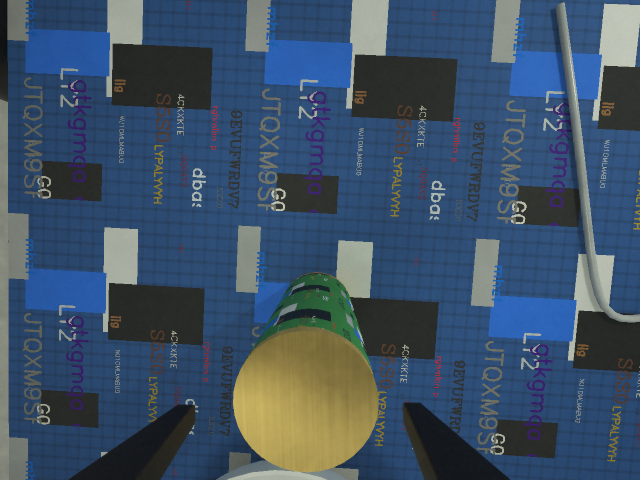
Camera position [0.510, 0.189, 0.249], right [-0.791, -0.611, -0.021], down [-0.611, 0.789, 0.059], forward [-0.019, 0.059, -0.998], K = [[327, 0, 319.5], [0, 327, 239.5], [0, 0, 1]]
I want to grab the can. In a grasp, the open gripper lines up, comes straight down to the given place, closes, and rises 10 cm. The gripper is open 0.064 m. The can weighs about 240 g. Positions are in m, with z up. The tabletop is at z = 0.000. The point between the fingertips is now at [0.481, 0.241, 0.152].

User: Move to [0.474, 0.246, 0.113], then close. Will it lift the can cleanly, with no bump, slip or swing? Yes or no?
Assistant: Yes
